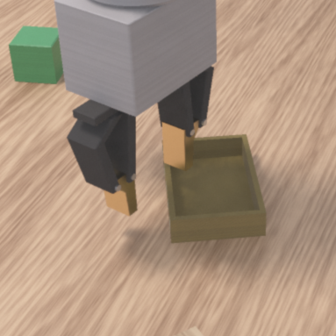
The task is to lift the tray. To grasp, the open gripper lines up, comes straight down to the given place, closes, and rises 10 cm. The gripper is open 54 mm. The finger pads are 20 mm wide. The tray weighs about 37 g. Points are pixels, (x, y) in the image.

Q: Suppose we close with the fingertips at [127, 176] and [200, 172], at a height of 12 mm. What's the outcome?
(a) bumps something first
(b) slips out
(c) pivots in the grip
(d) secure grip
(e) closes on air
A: d
